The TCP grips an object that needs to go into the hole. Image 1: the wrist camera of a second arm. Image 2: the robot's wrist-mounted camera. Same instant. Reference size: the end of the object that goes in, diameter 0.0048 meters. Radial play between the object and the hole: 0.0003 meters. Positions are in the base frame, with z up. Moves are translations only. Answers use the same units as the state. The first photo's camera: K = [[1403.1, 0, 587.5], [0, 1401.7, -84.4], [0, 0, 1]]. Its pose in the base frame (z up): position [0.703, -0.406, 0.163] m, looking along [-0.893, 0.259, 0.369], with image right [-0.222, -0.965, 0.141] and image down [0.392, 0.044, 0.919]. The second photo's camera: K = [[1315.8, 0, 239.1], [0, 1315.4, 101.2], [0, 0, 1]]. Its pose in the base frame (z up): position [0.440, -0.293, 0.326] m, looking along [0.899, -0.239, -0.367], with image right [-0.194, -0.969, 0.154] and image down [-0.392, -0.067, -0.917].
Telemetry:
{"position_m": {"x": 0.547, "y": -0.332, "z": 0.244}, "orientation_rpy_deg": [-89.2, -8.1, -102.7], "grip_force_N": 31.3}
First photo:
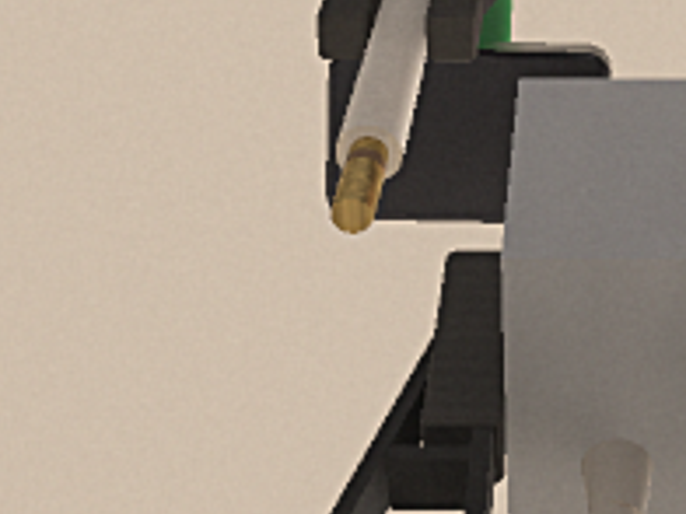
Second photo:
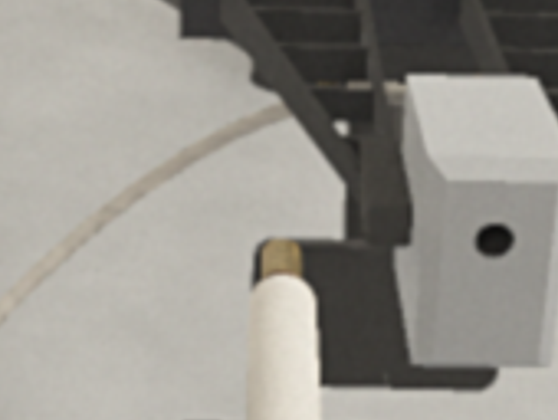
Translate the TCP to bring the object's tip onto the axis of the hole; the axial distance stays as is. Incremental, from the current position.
{"x": -0.006, "y": -0.028, "z": 0.004}
